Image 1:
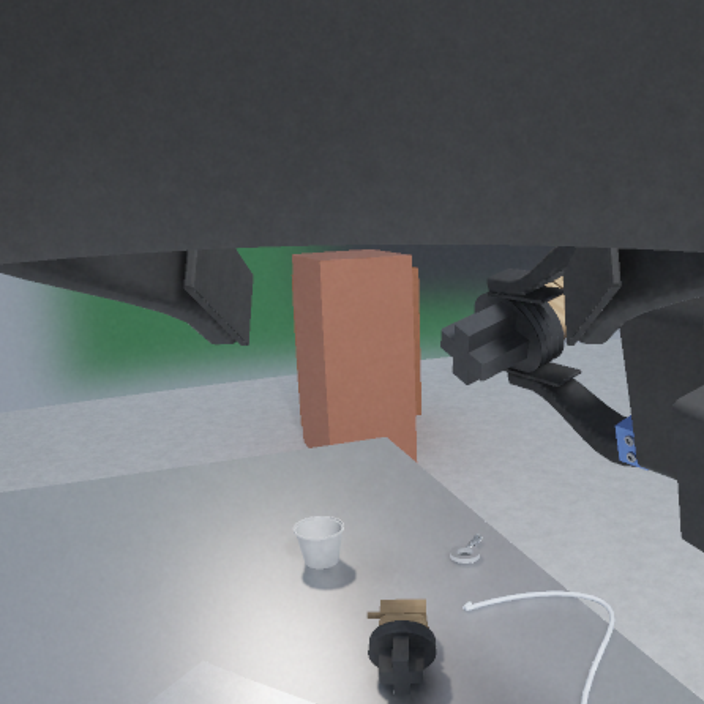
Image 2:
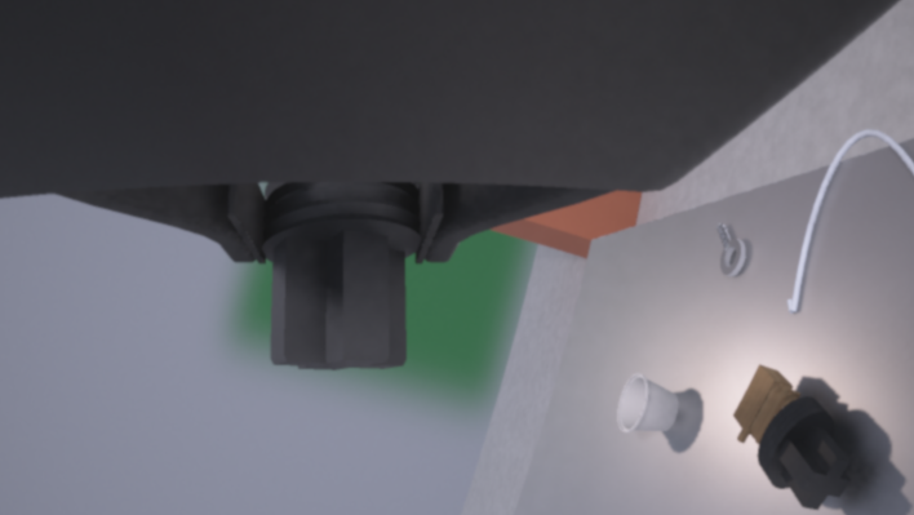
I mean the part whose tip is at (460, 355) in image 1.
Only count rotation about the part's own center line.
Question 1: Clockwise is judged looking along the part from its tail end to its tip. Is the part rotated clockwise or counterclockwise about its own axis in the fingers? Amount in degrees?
counterclockwise, 25°
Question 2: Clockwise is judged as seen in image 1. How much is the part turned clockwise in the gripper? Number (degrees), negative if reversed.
25
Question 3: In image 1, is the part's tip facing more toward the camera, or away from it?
toward
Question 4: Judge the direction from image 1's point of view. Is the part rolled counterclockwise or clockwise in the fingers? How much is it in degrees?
clockwise, 25°
